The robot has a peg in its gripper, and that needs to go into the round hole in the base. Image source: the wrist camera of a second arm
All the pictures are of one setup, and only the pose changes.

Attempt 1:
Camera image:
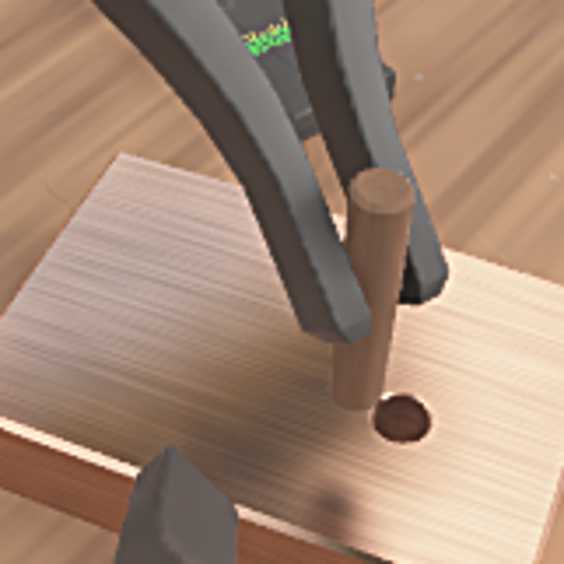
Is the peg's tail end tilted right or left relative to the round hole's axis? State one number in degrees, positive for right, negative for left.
0.0

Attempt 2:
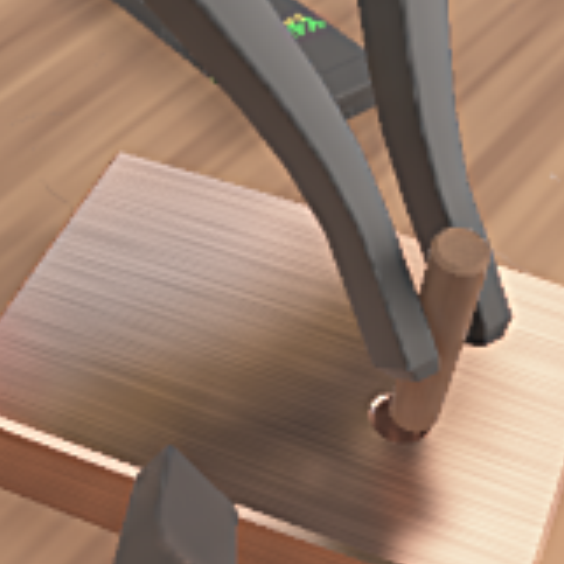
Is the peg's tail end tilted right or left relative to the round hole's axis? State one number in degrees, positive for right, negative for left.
2.5

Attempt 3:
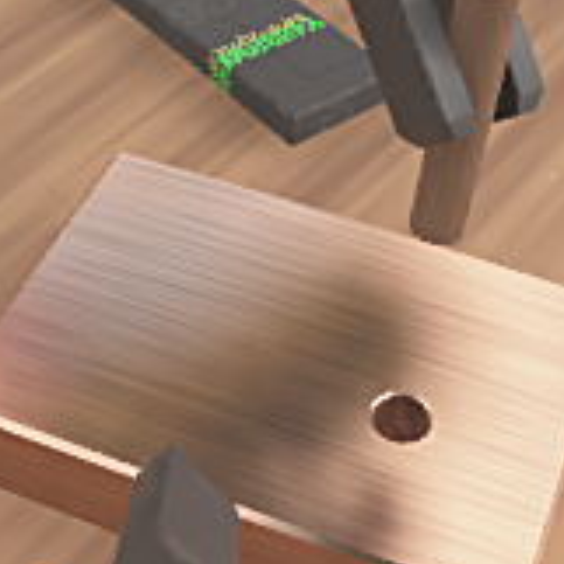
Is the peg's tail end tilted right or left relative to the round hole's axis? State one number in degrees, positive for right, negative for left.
2.4

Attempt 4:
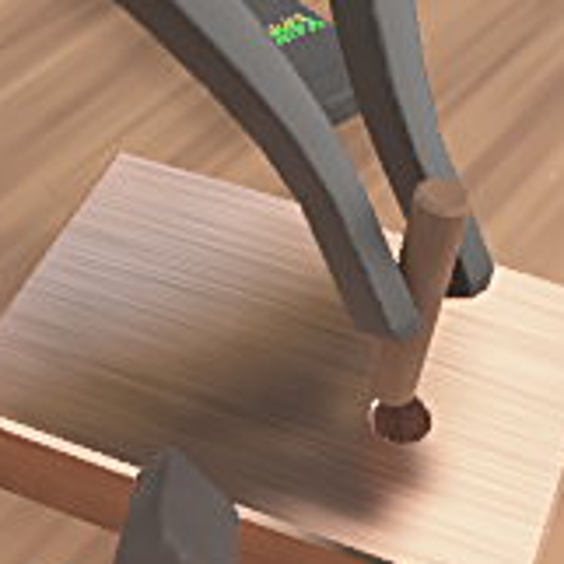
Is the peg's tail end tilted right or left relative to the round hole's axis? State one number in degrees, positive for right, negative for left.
3.9

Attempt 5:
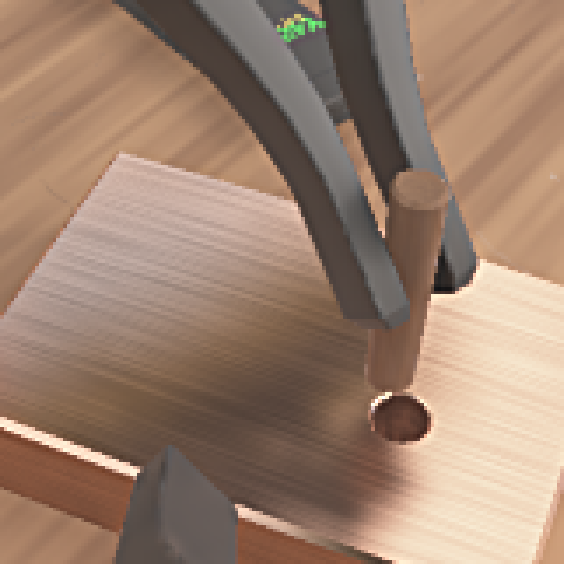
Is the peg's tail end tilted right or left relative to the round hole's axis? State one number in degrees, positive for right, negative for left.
0.0

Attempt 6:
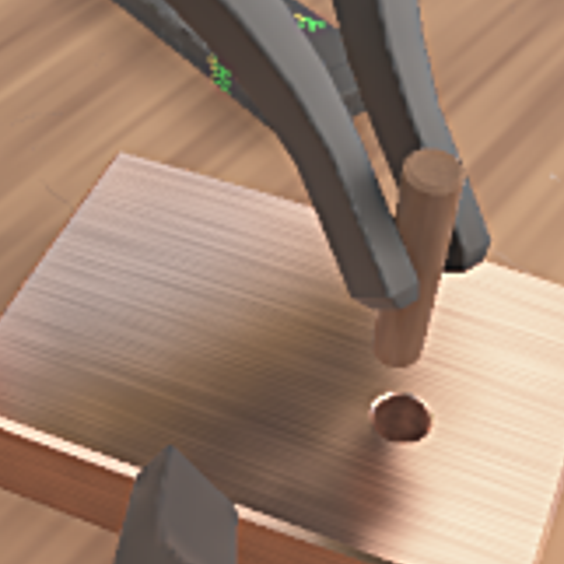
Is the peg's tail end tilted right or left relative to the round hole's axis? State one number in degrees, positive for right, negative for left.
1.5

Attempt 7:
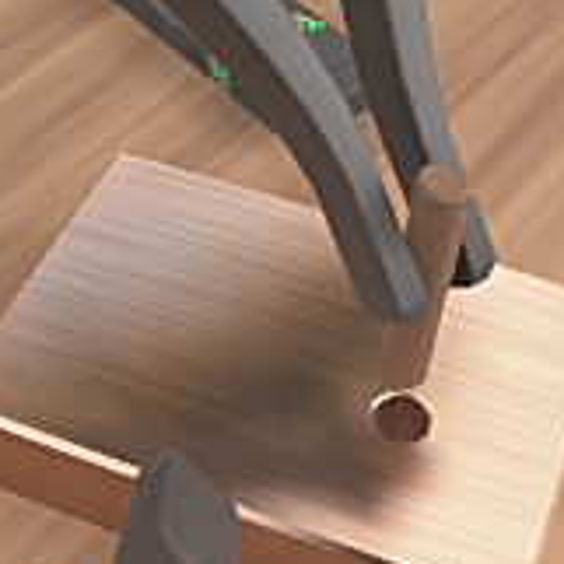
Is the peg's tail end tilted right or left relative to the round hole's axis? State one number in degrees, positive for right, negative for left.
1.5
